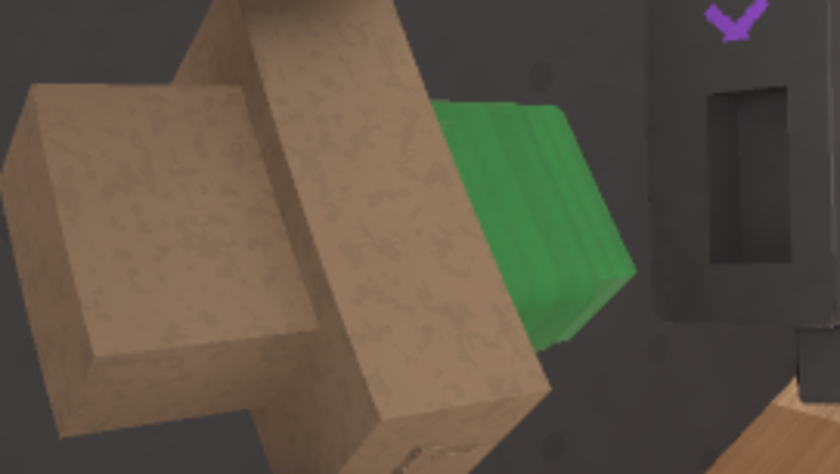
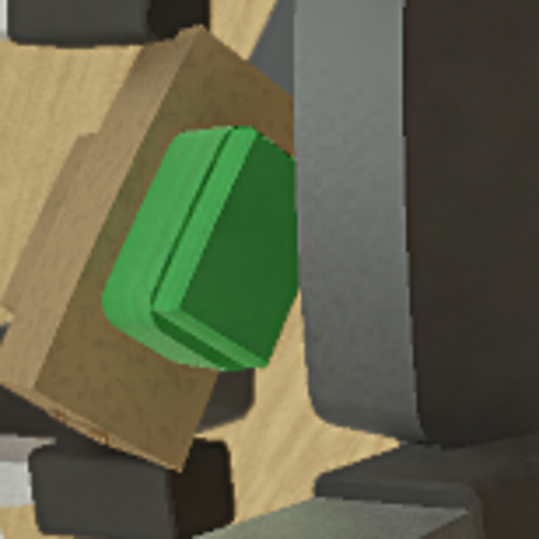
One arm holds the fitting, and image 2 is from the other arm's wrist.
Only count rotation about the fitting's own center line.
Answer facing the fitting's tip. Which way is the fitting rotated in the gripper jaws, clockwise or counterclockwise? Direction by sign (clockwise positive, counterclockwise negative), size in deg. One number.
+32
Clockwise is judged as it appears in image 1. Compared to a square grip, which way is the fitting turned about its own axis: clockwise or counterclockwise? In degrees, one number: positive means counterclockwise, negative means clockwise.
+32
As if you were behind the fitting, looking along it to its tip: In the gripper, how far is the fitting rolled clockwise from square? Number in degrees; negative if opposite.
-32
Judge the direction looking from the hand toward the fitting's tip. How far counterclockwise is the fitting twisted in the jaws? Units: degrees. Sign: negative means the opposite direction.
+32
